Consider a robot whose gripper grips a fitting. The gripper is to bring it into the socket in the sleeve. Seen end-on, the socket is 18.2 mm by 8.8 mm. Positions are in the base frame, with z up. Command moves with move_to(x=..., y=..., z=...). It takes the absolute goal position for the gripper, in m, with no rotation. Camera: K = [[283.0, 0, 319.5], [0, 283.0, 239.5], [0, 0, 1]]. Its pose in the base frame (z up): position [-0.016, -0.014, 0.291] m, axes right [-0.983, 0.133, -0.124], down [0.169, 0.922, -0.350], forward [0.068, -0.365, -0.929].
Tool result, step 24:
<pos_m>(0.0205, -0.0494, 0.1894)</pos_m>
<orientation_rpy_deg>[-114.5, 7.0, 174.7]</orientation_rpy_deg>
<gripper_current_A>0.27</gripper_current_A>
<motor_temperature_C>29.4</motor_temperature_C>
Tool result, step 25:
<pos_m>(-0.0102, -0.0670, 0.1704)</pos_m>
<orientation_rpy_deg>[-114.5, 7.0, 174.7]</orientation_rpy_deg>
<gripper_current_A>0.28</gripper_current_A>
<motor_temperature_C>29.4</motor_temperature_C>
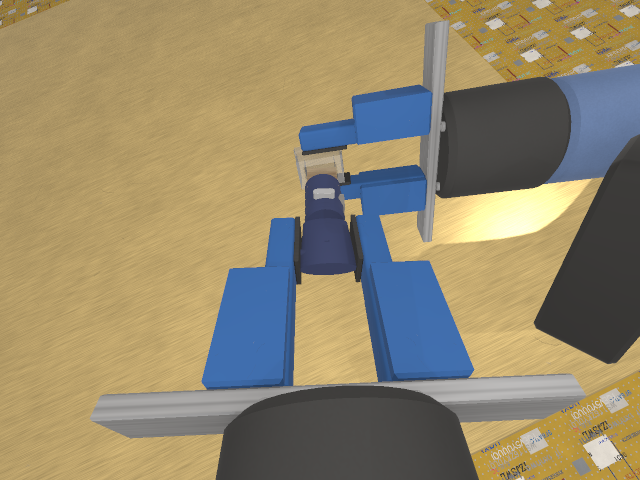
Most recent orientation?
[-114.5, 7.0, 174.7]
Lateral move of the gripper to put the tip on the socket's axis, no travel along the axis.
move_to(x=-0.0100, y=-0.0670, z=0.1704)
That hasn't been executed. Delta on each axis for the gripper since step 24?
(-0.0307, -0.0176, -0.0190)
